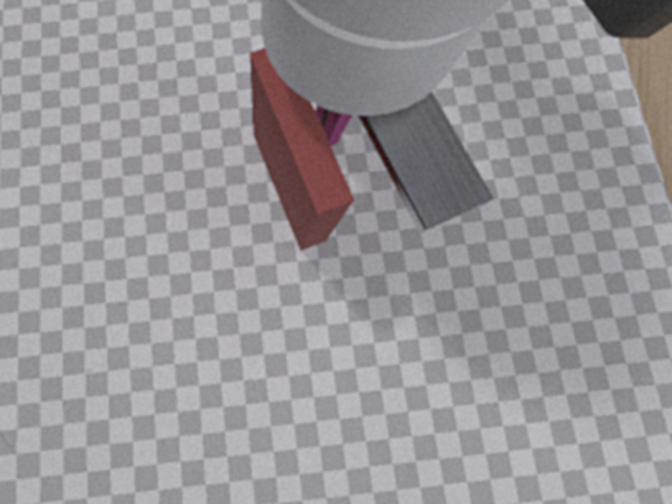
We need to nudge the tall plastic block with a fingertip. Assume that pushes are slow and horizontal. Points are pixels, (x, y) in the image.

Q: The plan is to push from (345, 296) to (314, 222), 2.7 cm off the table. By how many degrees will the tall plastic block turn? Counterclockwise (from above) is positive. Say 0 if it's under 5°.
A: 0

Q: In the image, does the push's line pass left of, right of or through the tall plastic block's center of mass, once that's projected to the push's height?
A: Through it

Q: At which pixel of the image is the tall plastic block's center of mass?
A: (293, 160)

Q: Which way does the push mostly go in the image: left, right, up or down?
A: up
